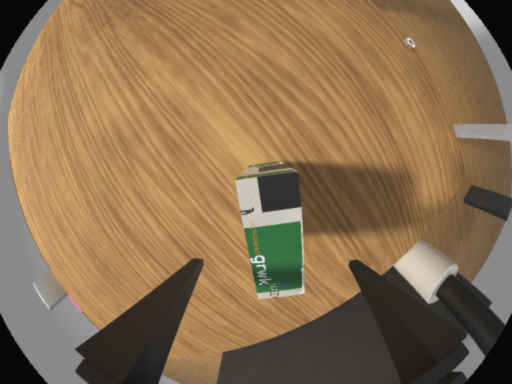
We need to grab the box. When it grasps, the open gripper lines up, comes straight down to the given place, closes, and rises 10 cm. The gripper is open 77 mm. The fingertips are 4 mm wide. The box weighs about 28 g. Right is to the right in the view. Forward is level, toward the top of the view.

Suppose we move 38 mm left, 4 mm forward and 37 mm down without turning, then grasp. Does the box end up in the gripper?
No.

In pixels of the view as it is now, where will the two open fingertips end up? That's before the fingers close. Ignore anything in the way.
(170, 223) and (275, 230)
